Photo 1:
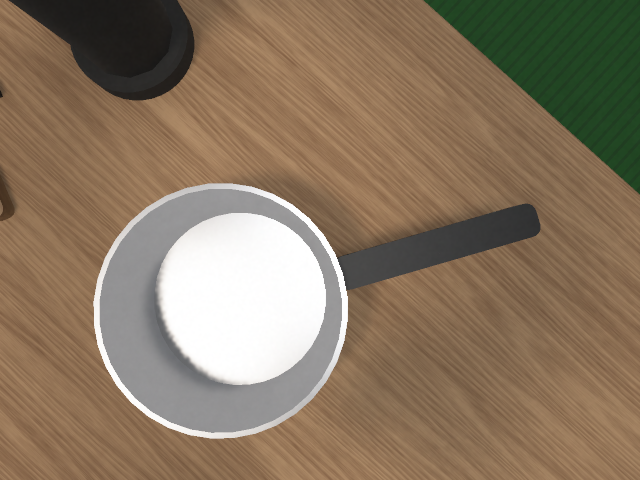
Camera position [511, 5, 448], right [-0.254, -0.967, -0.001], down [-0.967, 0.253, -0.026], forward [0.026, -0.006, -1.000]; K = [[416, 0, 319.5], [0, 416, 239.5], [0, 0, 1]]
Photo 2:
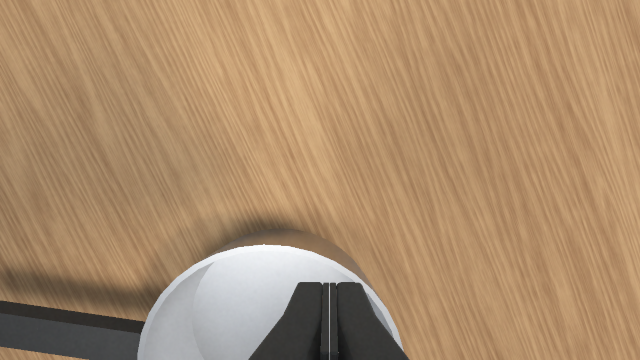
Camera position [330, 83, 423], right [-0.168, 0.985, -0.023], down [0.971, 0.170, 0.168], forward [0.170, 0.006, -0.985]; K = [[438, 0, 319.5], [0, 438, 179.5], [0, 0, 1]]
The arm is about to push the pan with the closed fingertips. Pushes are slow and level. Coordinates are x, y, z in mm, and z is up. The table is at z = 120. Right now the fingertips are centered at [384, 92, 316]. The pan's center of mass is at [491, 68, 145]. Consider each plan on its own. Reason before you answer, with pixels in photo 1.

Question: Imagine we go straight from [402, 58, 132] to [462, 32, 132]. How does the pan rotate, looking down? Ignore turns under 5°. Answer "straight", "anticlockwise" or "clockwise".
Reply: Center of mass: [244, 298]
Path: [289, 408] to [301, 322]
Looking along the push, its line passes 44 mm right of the center of mass.
Pushing on the right turns it counterclockwise.
Answer: anticlockwise

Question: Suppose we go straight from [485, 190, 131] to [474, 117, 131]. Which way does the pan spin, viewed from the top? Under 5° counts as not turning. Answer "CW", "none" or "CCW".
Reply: Center of mass: [244, 298]
Path: [93, 346] to [190, 336]
Looking along the push, its line passes 25 mm right of the center of mass.
Pushing on the right turns it counterclockwise.
Answer: CCW

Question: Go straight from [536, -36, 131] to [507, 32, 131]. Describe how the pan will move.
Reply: Center of mass: [244, 298]
Path: [363, 205] to [287, 265]
The line of the push goes through the center of mass.
That leaves almost no lever to turn it.
Answer: It slides along with almost no turn.

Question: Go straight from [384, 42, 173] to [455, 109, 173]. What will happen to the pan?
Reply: Center of mass: [244, 298]
Path: [314, 453] to [188, 372]
Looking along the push, its line passes 55 mm left of the center of mass.
Pushing on the left turns it clockwise.
Answer: It slides, and turns clockwise by about 35° (seen from above).

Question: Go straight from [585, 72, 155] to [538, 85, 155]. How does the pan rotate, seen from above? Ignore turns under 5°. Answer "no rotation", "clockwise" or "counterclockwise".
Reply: Center of mass: [244, 298]
Path: [203, 173] to [201, 243]
Looking along the push, its line passes 29 mm right of the center of mass.
Pushing on the right turns it counterclockwise.
Answer: counterclockwise

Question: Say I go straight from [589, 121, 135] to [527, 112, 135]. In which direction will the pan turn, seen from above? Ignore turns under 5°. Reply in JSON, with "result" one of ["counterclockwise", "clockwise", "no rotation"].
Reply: Center of mass: [244, 298]
Path: [146, 190] to [178, 266]
Looking along the push, its line passes 38 mm right of the center of mass.
Pushing on the right turns it counterclockwise.
Answer: {"result": "counterclockwise"}
